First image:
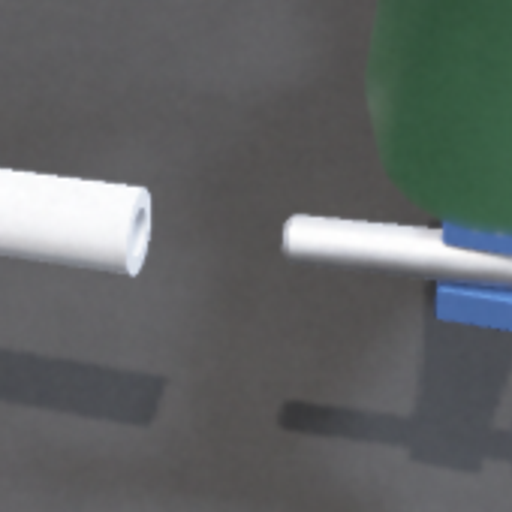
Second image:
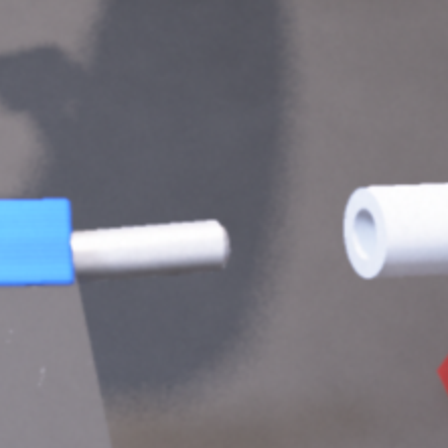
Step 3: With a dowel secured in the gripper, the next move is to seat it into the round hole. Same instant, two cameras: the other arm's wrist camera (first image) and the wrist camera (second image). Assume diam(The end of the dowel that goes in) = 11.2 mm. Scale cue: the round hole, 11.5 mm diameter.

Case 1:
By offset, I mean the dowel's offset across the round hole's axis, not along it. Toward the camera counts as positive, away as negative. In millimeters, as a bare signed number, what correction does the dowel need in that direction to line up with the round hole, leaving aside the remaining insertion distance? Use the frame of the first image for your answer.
1.9
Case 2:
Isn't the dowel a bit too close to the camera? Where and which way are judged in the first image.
No
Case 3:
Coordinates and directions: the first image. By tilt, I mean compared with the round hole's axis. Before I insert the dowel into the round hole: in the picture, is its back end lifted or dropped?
Lifted
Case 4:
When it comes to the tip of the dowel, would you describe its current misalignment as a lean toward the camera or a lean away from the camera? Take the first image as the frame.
Toward
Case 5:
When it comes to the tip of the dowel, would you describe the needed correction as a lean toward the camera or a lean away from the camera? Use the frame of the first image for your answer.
Away
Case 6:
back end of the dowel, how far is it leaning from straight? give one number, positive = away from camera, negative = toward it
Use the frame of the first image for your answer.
+3°
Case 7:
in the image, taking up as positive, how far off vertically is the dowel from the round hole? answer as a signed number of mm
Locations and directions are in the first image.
+3.1 mm
